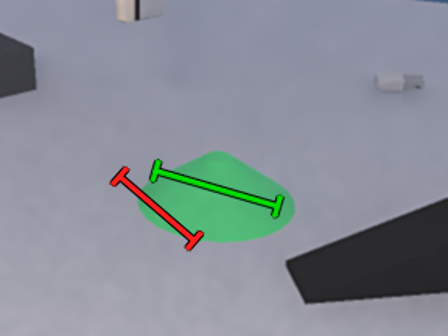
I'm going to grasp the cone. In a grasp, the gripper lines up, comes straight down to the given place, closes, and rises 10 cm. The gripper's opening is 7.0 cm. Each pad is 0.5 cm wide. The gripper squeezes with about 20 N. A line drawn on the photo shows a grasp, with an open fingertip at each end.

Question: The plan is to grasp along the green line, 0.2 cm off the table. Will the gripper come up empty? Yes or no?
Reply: Yes
